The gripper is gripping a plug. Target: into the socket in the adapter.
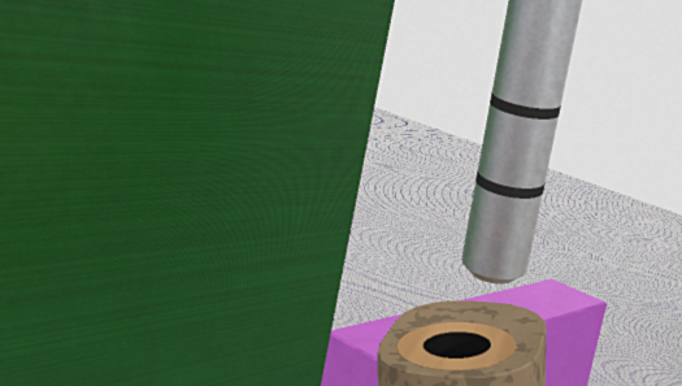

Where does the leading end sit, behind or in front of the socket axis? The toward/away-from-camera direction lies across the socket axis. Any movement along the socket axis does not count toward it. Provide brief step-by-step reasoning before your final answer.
Leading end at [492, 273], socket at [457, 345]
Gap along the axis ≈ 7.6 mm
Pushed straight in, it lands at [491, 348]
Its miss has a component of 3.7 px toward the viewer
Scale that way ≈ 4.13 px/mm
Offset = 3.7 / 4.13 = 0.9 mm
Answer: in front
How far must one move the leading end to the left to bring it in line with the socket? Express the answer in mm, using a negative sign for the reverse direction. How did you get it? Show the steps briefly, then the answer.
Leading end at [492, 273], socket at [457, 345]
Gap along the axis ≈ 7.6 mm
Pushed straight in, it lands at [491, 348]
Its miss has a component of 34.8 px to the right
Scale that way ≈ 10.28 px/mm
Offset = 34.8 / 10.28 = 3.4 mm
Answer: 3.4
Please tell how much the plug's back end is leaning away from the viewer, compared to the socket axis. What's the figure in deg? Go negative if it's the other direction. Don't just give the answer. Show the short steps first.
If it were straight, the plug would be seen about 71° from end-on
It's seen about 66° from end-on
Its back end leans 71 - 66 = 5° toward the viewer, so its leading end points away from the viewer
Answer: -5
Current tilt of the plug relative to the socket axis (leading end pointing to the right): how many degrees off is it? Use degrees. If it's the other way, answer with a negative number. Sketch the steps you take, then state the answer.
Leading end at [492, 273]
20 mm back along its center line: [531, 70]
If it were straight, that would be at [494, 63]
The difference has a component of 36.3 px to the right
At about 11.08 px/mm, that's 36.3 / 11.08 = 3.3 mm
Its back end leans asin(3.3 / 20) = 9° that way, so its leading end points to the left
Answer: -9
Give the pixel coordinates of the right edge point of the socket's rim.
[491, 344]
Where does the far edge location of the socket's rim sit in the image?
[457, 331]
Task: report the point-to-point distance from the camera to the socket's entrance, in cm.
9.3 cm
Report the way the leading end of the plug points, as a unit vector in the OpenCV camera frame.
[-0.18, 0.94, 0.29]
